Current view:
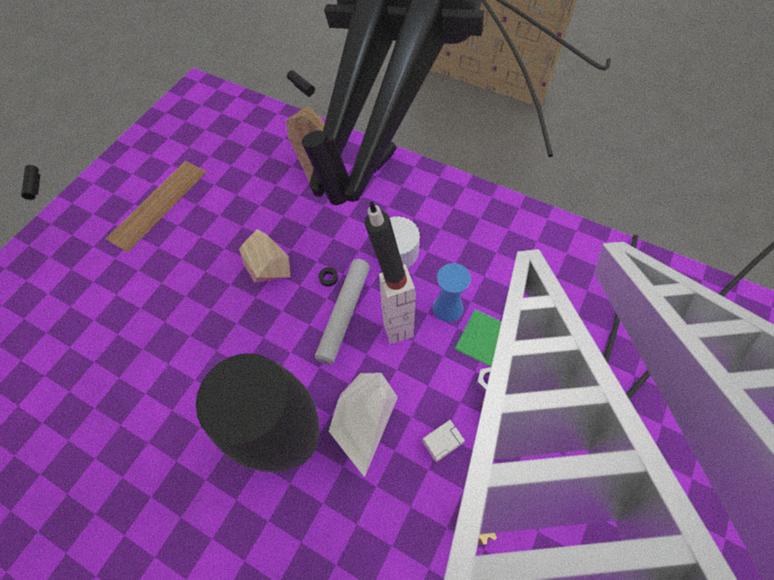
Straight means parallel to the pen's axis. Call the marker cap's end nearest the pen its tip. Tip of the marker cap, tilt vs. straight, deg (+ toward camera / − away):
11°
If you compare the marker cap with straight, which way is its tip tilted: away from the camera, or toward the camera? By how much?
Toward the camera, 11 degrees
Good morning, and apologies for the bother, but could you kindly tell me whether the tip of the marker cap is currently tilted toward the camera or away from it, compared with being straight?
Toward
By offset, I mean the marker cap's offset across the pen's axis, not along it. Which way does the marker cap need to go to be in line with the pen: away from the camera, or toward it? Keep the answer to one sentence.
It needs to go toward the camera.
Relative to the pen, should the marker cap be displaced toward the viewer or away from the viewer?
Toward the viewer
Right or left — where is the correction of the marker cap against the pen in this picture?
Right
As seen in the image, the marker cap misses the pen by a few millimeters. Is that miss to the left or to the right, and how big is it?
To the left, 13.1 mm
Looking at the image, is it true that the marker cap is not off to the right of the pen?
Yes
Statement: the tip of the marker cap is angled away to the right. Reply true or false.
true
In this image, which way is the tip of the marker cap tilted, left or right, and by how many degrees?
Right, 2 degrees
